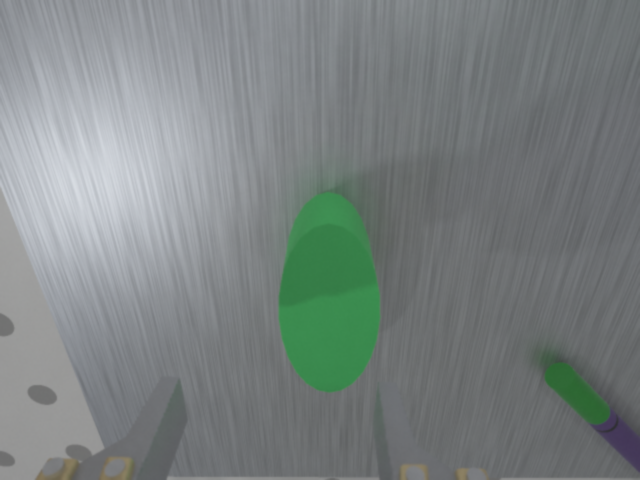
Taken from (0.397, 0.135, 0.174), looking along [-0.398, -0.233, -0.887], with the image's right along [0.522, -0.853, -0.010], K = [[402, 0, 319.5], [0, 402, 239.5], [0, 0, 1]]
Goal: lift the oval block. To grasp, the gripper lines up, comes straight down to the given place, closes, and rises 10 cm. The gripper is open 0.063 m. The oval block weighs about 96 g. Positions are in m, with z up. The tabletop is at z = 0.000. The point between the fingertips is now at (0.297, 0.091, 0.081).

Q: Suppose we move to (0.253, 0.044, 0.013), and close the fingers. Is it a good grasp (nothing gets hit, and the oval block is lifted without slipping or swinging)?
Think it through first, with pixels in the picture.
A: Open fingertips: (270, 379) and (385, 382)
Their height above the table: 0.013 m
Way in: clear.
Between the pads: nothing. They close 0.004 m to the side of it.
Answer: No

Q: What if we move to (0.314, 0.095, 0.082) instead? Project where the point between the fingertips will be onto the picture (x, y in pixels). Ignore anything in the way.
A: (293, 367)

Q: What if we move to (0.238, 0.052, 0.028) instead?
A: (299, 413)

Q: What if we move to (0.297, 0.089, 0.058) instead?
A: (289, 354)

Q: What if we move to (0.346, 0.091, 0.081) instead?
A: (364, 296)

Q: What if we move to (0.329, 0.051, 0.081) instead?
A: (436, 388)

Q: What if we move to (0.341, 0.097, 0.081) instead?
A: (336, 301)

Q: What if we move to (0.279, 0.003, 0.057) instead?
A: (436, 455)

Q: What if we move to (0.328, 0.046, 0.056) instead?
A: (428, 343)
